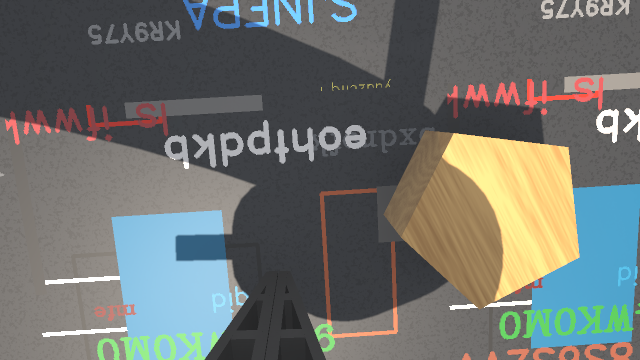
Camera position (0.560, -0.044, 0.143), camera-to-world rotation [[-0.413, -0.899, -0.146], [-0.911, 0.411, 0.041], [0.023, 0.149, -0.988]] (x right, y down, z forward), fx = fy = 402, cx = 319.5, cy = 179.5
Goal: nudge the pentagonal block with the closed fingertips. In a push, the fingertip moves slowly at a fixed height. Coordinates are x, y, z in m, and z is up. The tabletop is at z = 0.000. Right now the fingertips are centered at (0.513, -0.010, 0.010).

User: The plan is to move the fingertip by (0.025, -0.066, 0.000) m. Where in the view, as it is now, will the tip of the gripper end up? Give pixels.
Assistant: (427, 141)

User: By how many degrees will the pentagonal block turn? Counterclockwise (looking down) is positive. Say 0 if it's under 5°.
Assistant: -37

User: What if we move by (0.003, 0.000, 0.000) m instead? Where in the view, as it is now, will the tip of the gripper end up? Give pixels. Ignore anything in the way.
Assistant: (275, 279)
